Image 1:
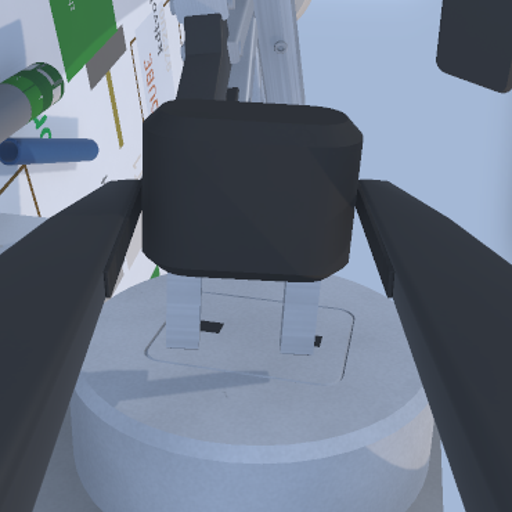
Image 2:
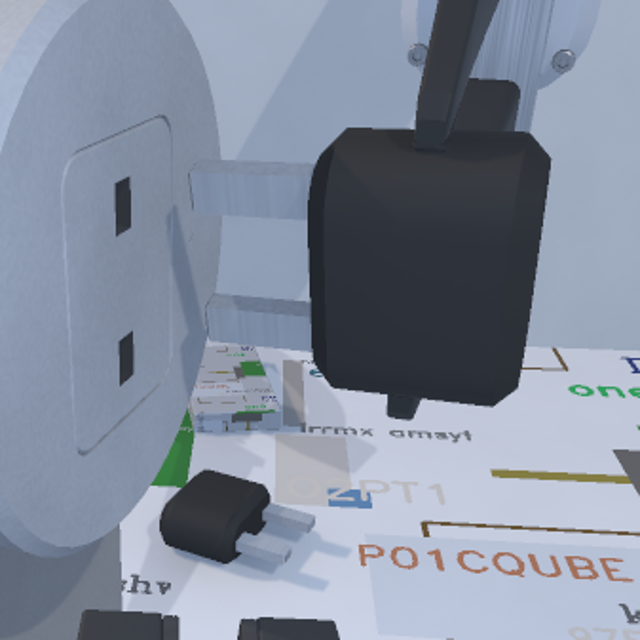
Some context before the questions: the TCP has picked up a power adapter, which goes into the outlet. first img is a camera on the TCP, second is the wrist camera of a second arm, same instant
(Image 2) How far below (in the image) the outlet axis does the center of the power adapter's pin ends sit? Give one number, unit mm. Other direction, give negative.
-5.8
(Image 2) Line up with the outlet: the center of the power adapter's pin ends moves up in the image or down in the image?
Down
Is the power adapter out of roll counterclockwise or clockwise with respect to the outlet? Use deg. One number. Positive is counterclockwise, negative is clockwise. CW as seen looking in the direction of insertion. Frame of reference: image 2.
13.4
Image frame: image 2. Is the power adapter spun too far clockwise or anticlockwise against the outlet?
anticlockwise
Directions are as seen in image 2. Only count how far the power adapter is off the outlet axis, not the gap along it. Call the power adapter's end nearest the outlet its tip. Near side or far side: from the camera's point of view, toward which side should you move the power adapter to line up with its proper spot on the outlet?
Near side
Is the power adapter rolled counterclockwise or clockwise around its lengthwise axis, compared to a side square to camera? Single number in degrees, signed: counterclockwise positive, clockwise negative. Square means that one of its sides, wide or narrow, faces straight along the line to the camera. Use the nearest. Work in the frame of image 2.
31.4
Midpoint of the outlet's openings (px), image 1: [254, 332]
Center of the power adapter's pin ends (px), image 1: [239, 347]
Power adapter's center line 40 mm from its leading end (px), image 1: [251, 151]
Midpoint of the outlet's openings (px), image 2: [124, 285]
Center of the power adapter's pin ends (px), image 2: [201, 255]
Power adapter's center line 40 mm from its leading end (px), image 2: [478, 275]
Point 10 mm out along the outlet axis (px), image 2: [191, 295]
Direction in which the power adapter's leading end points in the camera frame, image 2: [-0.92, -0.15, 0.35]
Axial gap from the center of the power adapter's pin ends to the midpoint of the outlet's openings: 5.3 mm
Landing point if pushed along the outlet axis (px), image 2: [169, 250]
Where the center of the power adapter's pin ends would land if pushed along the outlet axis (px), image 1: [239, 371]
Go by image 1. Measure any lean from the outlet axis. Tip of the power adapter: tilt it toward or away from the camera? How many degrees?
Toward, 2.4°
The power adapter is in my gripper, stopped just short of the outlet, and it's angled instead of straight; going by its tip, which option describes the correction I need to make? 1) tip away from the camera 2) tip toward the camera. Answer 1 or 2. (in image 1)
2
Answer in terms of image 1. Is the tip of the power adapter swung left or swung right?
It's swung left.
